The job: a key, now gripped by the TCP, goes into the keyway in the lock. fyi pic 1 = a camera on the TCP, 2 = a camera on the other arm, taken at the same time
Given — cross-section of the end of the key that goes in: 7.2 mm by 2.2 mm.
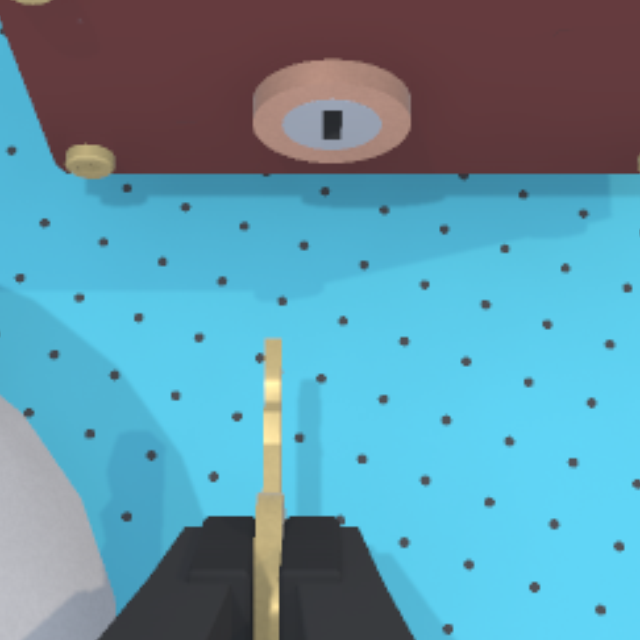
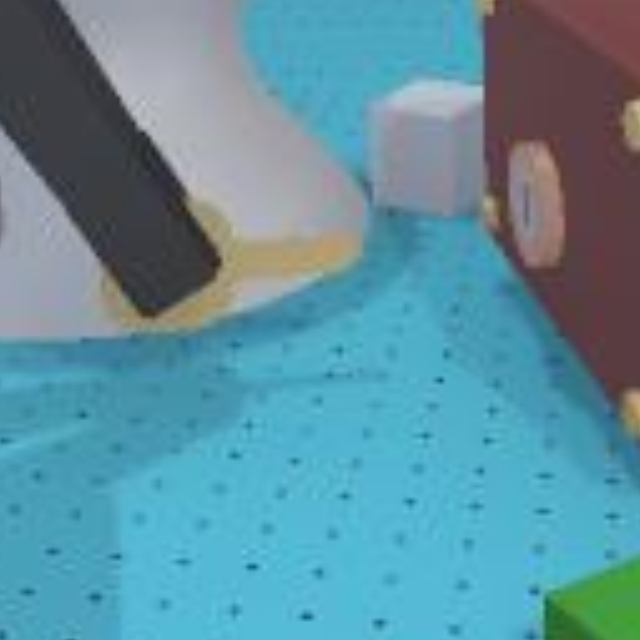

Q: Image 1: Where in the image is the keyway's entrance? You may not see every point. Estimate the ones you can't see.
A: [331, 125]
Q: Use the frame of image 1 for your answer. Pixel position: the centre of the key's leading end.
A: [273, 341]
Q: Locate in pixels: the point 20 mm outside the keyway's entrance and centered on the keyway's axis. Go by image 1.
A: [332, 263]
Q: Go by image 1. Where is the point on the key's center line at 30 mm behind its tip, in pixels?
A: [271, 564]
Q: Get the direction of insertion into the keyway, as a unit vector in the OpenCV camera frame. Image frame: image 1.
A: [0.00, -0.96, 0.30]
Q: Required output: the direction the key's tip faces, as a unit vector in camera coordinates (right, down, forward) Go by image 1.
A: [0.00, -0.96, 0.30]
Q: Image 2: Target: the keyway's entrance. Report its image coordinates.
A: [525, 205]
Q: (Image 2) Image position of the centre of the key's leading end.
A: [358, 247]
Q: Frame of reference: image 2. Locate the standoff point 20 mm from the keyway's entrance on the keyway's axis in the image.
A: [409, 216]
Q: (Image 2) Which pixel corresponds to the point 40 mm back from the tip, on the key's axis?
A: [128, 269]
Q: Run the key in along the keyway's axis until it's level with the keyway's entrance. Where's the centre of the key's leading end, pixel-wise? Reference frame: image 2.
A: [513, 232]
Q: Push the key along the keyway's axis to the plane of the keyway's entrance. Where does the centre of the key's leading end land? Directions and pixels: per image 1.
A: [275, 154]
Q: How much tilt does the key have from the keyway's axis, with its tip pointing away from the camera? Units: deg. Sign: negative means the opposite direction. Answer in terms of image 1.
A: 0
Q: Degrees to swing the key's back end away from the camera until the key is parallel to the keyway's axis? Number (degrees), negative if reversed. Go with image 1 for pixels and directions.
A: 0
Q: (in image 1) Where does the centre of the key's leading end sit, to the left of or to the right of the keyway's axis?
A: left
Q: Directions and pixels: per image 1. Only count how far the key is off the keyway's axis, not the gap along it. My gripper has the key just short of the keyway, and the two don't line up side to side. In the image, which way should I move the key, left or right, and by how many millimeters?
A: Right, 8 mm
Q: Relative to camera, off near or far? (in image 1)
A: Far
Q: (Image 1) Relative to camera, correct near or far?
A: Near
